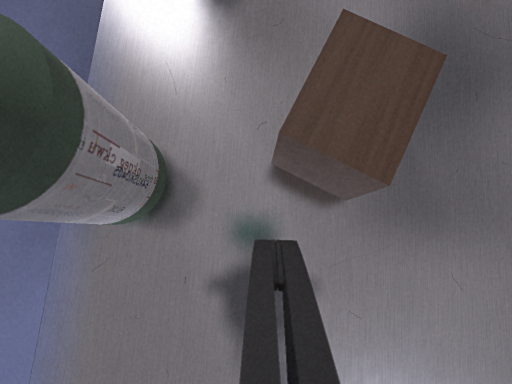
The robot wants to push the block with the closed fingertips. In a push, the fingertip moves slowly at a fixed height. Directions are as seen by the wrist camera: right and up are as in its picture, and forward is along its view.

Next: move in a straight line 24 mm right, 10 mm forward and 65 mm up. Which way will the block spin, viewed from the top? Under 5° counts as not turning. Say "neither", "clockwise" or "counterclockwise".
clockwise

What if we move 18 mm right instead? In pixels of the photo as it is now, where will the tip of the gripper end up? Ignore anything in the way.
(313, 243)

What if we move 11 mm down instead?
(275, 267)

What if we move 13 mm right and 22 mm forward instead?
(297, 235)

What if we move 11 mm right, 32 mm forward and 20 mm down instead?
(290, 266)

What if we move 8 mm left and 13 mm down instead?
(257, 271)

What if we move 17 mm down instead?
(276, 280)

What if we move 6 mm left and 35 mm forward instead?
(260, 230)
